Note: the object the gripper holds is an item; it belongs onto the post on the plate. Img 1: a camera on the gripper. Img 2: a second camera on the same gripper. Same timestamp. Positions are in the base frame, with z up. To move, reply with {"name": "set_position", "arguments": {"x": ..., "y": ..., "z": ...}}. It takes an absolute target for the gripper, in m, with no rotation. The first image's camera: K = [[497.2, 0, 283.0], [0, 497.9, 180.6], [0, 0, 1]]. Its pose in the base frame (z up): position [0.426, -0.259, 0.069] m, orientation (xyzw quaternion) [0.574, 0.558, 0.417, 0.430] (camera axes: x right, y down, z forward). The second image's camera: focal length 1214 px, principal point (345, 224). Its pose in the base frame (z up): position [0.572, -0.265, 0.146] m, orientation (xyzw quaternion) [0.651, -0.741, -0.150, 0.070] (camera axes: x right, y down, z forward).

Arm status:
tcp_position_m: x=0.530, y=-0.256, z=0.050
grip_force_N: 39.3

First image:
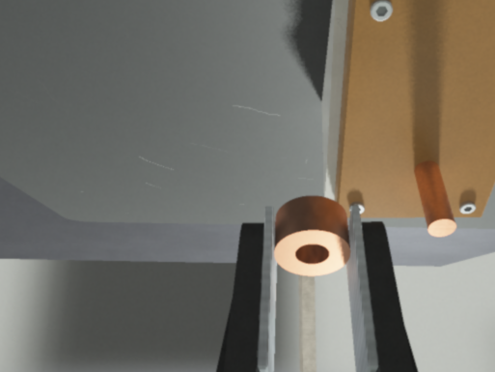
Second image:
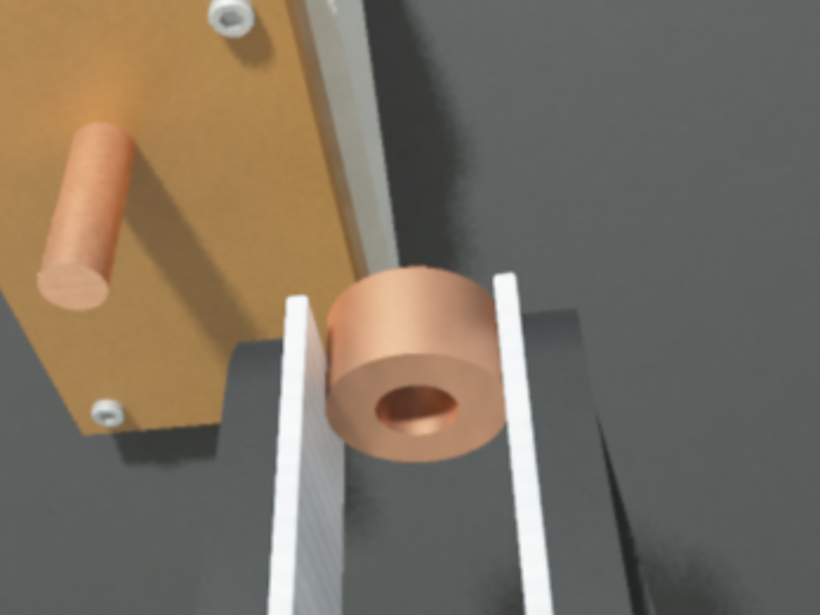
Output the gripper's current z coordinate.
0.050
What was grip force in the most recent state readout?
39.3 N
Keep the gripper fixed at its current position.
{"name": "set_position", "arguments": {"x": 0.530, "y": -0.256, "z": 0.050}}
